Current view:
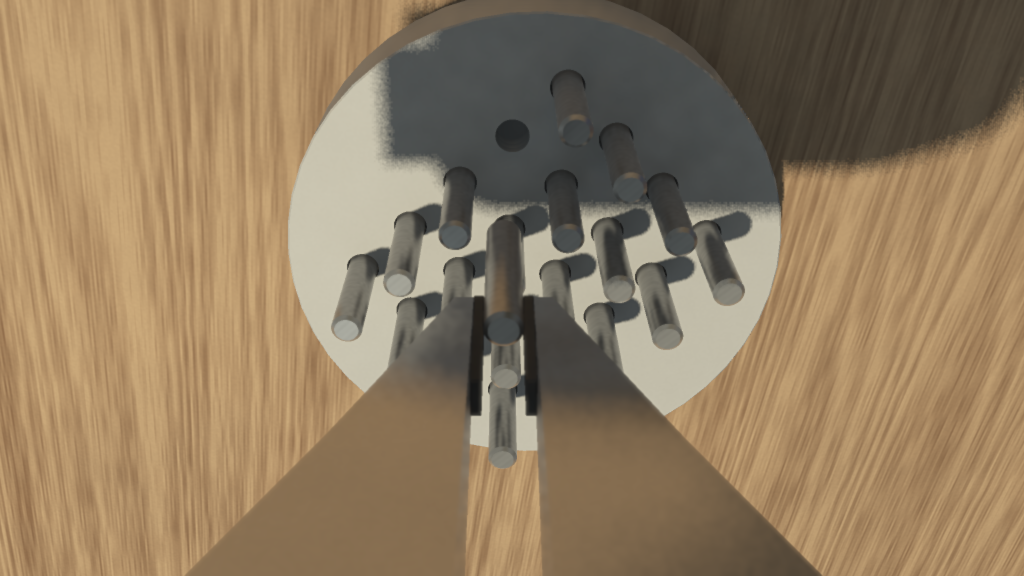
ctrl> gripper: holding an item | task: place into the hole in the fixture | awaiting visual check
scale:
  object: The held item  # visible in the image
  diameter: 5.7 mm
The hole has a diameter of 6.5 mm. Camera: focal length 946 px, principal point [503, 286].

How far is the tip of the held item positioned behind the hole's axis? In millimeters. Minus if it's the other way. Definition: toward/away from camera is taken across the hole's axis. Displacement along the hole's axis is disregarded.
+6

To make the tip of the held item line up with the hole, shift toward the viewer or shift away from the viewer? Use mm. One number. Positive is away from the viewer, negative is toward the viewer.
-6

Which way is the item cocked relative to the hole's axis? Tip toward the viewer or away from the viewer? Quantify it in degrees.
0 deg
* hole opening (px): [512, 135]
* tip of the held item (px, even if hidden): [503, 233]
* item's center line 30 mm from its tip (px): [503, 330]
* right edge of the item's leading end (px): [516, 233]
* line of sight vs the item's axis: 26 deg
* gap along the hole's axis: 28 mm
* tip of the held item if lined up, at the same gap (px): [513, 198]
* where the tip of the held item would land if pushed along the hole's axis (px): [503, 167]
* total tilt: 0 deg
